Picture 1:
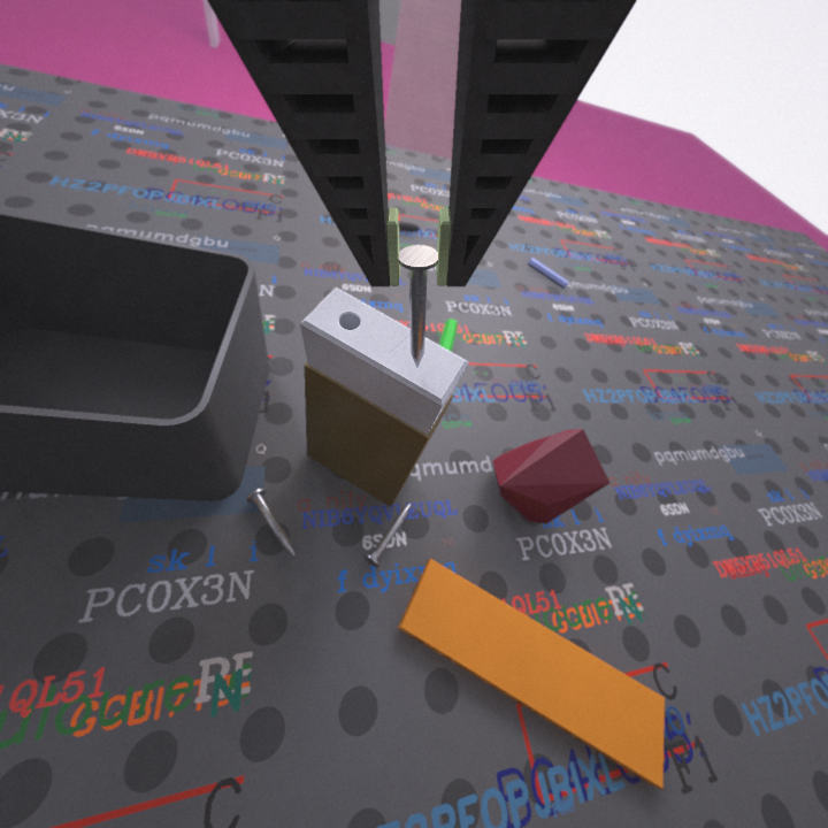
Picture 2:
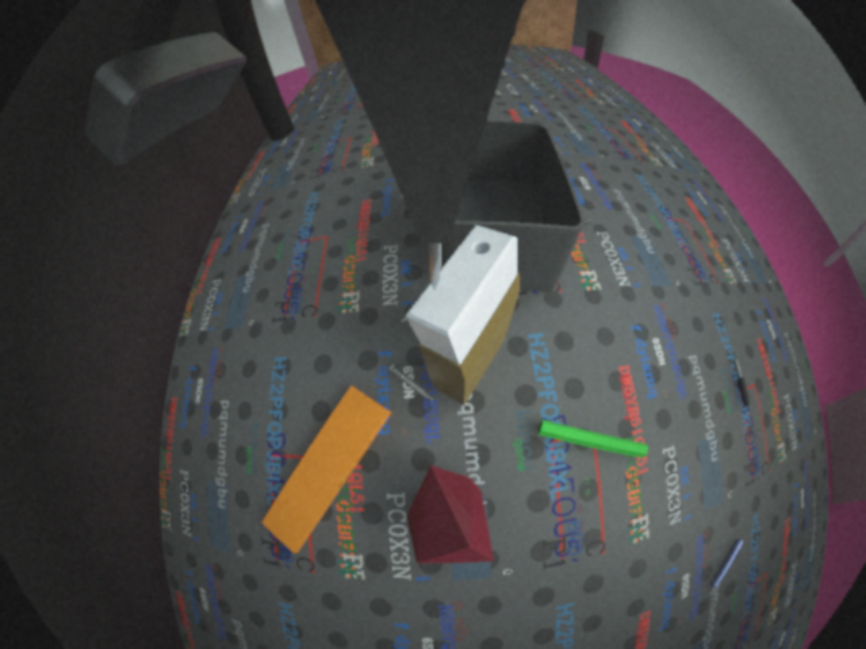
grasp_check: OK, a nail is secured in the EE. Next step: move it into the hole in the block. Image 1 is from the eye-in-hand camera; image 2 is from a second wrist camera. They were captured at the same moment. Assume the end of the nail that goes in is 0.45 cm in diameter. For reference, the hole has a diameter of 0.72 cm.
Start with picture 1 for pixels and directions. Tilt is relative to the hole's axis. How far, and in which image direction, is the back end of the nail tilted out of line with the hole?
10° to the left

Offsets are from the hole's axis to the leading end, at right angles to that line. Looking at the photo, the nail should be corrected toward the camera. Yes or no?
No

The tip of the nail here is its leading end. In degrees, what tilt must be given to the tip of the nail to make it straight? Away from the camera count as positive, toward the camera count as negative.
+11°

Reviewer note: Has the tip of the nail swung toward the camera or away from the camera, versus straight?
The tip has swung 11° toward the camera.
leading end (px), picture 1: (417, 367)
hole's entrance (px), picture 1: (349, 320)
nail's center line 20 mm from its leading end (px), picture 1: (417, 315)
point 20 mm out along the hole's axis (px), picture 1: (349, 275)
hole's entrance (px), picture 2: (481, 247)
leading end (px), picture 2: (434, 290)
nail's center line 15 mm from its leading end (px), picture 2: (434, 259)
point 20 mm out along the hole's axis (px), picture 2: (475, 211)
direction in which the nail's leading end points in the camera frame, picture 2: [0.00, 0.60, 0.80]
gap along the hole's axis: 2.4 mm
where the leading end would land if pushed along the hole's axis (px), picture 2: (435, 293)
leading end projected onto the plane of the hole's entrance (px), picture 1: (416, 370)

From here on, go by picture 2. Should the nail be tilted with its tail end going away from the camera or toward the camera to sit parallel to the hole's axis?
toward

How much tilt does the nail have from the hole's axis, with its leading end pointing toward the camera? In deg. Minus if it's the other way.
+7
